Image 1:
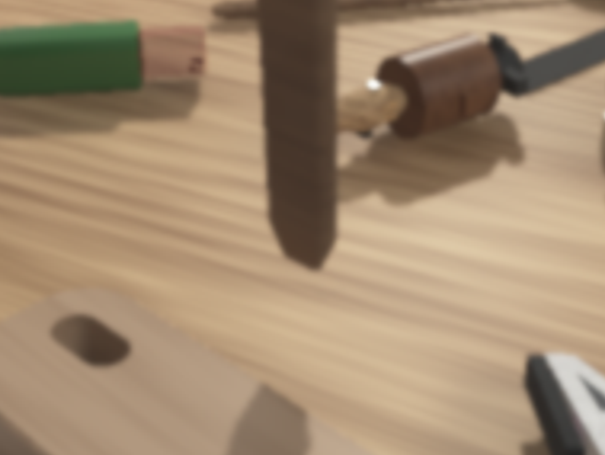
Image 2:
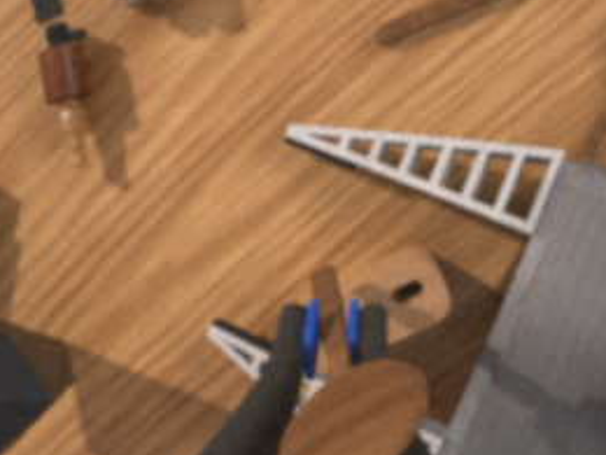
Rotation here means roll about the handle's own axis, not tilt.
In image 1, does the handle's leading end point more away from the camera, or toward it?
Away
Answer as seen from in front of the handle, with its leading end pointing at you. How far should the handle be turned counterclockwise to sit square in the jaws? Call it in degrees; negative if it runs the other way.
30
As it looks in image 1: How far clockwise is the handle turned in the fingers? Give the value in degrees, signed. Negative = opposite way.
-30
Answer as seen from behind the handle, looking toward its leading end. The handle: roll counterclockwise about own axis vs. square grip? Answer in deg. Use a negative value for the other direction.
30
